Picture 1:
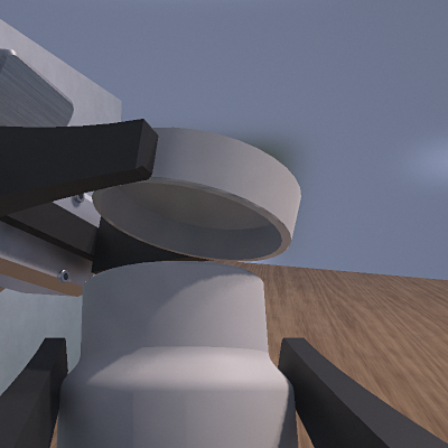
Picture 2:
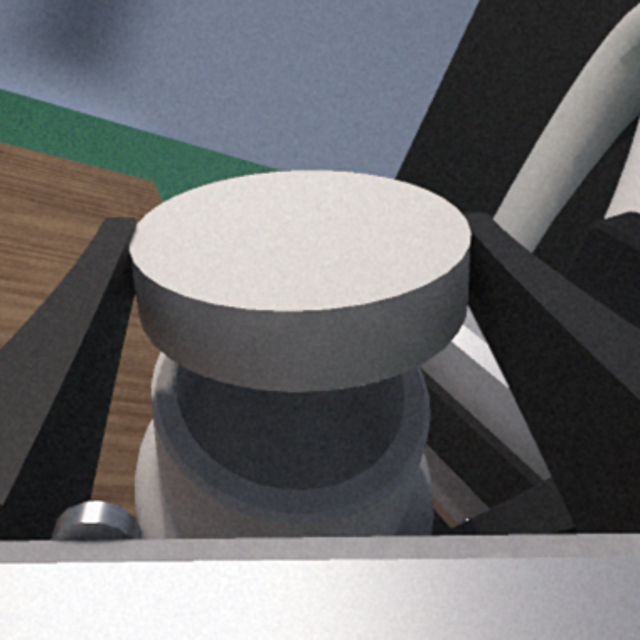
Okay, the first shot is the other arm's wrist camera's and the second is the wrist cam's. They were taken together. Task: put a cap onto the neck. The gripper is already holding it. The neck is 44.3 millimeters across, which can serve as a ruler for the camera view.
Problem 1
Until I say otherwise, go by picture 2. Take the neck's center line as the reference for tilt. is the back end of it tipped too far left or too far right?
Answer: left

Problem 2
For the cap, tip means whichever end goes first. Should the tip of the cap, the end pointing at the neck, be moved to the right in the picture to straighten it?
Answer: No

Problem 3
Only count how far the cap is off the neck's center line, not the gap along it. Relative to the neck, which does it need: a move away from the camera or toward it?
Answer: toward

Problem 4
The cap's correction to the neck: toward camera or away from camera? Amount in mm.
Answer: Toward camera, 5.5 mm.

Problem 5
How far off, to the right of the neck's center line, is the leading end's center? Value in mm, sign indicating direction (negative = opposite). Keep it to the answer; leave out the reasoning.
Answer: 0.4

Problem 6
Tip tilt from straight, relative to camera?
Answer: 14.4° toward the camera.

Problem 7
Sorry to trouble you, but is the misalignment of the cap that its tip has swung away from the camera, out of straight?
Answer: No

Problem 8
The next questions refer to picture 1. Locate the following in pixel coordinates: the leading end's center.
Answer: [187, 227]

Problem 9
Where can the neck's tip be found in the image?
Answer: [171, 287]

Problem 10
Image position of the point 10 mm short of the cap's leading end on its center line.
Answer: [196, 191]

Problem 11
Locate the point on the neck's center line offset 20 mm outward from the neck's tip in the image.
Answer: [169, 213]

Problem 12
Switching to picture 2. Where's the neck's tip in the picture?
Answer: [289, 377]

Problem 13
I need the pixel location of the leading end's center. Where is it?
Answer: [298, 288]

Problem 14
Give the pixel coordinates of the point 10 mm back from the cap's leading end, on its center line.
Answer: [295, 229]

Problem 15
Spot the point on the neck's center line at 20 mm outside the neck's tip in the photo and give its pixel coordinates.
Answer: [295, 286]

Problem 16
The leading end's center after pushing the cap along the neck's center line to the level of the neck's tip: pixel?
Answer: [293, 350]

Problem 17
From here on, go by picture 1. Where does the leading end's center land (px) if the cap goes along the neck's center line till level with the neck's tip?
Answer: [188, 283]

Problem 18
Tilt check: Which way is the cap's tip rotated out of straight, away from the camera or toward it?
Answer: The tip is rotated 2.8° away from the camera.

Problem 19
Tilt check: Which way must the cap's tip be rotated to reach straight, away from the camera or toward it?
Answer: The tip must be rotated 2.8° toward the camera.
